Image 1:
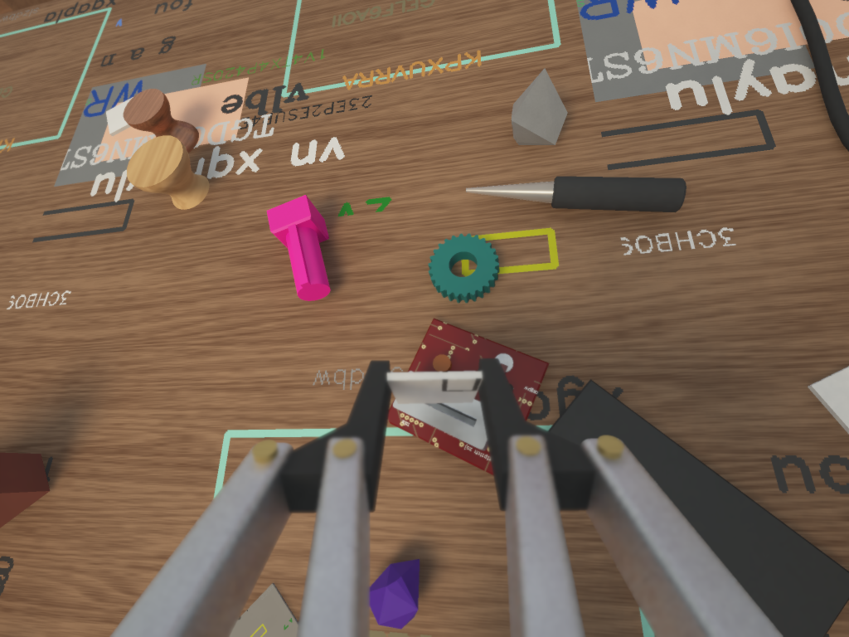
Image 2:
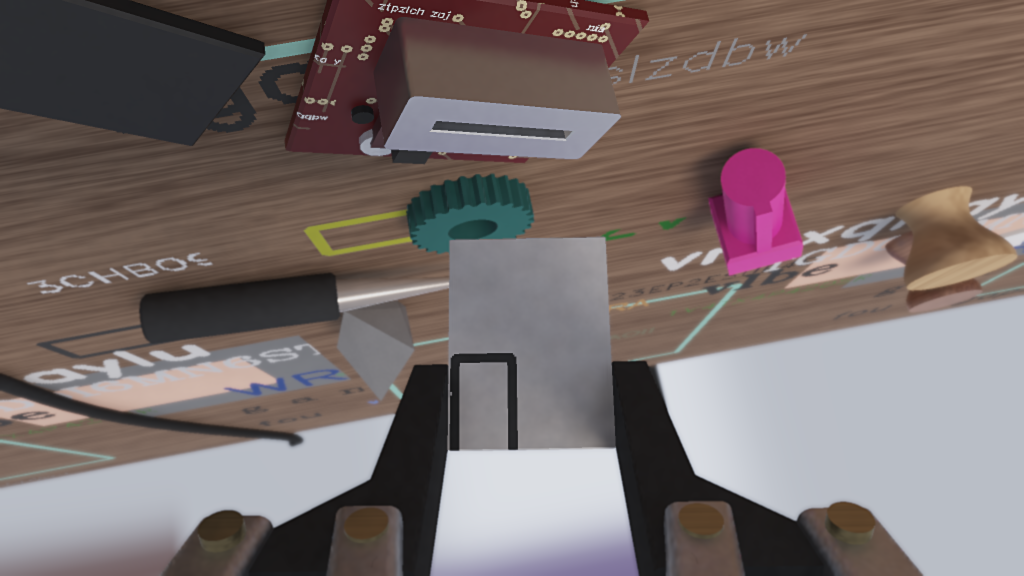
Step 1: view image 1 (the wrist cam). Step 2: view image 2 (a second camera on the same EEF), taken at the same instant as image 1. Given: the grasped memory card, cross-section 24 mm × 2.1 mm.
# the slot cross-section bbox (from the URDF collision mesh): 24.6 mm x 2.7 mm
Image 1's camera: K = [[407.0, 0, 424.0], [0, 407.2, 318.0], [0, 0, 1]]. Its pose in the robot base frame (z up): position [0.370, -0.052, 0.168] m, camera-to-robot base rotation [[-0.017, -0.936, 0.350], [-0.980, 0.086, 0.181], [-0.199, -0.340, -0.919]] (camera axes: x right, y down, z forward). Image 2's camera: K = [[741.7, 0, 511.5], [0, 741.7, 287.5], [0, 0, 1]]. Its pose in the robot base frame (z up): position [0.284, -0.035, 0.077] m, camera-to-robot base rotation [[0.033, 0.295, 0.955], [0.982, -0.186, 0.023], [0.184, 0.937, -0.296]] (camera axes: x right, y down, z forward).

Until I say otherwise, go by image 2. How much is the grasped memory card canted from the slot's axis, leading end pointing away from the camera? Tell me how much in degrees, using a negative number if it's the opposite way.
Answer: -1
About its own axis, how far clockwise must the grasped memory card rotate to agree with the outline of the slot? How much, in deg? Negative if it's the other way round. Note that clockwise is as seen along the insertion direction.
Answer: 27
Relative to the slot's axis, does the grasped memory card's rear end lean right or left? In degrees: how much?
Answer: left, 10°
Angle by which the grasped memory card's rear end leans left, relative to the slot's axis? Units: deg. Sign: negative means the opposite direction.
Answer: 10
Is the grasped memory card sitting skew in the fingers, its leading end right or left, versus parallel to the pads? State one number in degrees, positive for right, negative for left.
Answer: 0
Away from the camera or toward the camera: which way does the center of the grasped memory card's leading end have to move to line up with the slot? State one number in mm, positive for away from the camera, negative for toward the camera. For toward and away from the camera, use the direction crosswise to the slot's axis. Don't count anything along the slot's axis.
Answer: 0.0
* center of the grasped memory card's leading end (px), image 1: [435, 400]
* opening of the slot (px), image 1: [444, 408]
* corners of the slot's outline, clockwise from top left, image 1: [416, 391], [476, 419], [473, 426], [413, 397]
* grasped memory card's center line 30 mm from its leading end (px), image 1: [434, 377]
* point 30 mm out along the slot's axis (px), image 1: [428, 394]
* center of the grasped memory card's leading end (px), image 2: [527, 240]
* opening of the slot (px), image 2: [505, 131]
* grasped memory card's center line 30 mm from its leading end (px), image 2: [531, 436]
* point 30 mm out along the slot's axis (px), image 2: [541, 304]
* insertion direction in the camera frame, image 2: [-0.18, -0.94, 0.30]
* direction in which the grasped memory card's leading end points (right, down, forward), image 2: [-0.01, -0.96, 0.27]
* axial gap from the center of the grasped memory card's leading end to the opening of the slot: 19.3 mm
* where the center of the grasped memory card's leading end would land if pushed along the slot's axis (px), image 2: [504, 131]
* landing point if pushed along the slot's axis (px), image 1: [444, 408]
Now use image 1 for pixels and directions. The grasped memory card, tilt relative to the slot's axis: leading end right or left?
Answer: left
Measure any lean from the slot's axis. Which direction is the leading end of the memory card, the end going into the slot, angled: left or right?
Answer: left
